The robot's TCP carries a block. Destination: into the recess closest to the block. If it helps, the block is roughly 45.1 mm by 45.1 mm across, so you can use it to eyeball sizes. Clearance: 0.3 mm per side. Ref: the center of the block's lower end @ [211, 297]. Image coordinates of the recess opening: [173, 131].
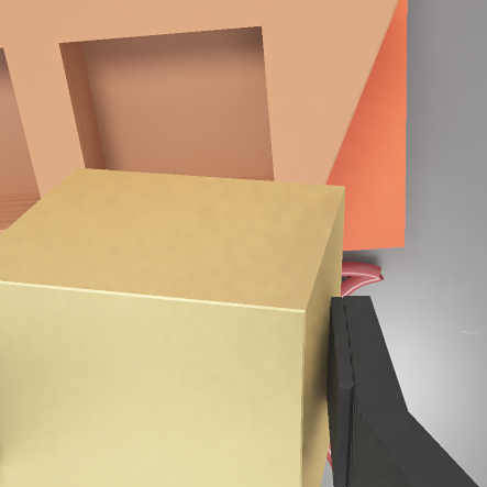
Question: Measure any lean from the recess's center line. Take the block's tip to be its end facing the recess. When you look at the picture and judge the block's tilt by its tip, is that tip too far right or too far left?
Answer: The tip is too far right.
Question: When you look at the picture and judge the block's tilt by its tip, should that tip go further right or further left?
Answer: The tip should go further left.
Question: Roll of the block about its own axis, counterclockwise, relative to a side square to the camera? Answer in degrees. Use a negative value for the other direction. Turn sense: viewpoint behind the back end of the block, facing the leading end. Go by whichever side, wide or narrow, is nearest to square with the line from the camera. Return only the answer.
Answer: 26
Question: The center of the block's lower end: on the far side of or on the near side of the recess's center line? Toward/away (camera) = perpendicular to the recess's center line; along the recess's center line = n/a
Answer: Far side
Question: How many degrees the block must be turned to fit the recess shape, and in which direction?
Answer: 4° counterclockwise
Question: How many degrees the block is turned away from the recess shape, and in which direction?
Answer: 4° clockwise
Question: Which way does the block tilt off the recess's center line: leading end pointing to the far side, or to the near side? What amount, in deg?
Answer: Far side, 2 degrees
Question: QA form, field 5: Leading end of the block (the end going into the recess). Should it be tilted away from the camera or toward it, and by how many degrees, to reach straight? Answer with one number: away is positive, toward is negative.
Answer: -2°
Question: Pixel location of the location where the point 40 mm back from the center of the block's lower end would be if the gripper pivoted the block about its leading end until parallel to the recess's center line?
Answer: [194, 458]
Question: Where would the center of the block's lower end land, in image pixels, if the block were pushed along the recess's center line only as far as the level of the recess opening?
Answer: [227, 148]
